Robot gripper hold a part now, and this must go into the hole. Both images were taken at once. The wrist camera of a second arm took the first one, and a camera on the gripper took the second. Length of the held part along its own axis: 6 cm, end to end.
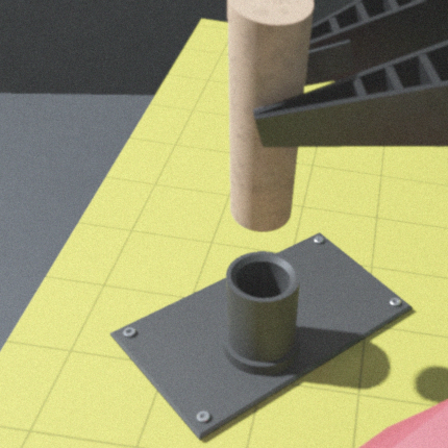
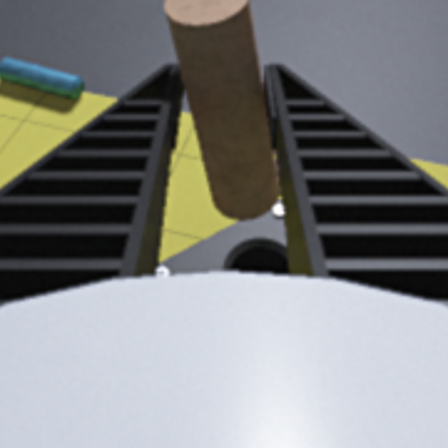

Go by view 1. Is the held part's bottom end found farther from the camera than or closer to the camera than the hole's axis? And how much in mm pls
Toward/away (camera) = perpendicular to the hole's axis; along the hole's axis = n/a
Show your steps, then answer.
View 1: tip at (261, 209), hole at (263, 275)
View 2: tip at (245, 191), hole at (261, 271)
Let g be the gap along the axis, d the offset away from view 1's camera, and s the offset to the right in view 1
s ≈ -1.0 mm
In view 1 it looks 18.9 mm out along the axis: 0.74 g + 0.67 d = 18.9
In view 2 it looks -5.0 mm across the axis (right is positive): 1.0 d - 0.02 s = -5.0
Solving: g = 30.1 mm, d = -5.0 mm
Answer: 5.0 mm closer
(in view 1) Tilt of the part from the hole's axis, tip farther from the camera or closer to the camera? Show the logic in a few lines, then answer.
Tip at (261, 209)
50 mm back along its center line: (268, 43)
If it were straight, that would be at (264, 25)
The difference has a component of 14.9 px closer to the camera
At about 1.95 px/mm, that's 14.9 / 1.95 = 7.6 mm
Its upper end leans asin(7.6 / 50) = 9° that way, so its tip points farther from the camera
Answer: Farther
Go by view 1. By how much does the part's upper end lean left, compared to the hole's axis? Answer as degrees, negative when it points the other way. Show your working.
Tip at (261, 209)
50 mm back along its center line: (268, 43)
If it were straight, that would be at (264, 25)
The difference has a component of 5.1 px right
At about 4.51 px/mm, that's 5.1 / 4.51 = 1.1 mm
Its upper end leans asin(1.1 / 50) = 1° that way, so its tip points left
Answer: -1
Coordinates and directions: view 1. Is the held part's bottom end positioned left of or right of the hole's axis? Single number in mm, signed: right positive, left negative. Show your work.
Tip at (261, 209), hole at (263, 275)
Gap along the axis ≈ 30.2 mm
Pushed straight in, it lands at (259, 285)
Its miss has a component of 3.1 px left
Scale that way ≈ 3.03 px/mm
Offset = 3.1 / 3.03 = 1.0 mm
Answer: -1.0
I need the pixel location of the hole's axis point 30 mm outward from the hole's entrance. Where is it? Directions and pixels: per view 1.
(264, 199)
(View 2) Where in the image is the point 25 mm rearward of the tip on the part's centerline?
(231, 119)
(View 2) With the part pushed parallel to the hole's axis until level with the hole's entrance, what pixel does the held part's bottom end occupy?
(243, 266)
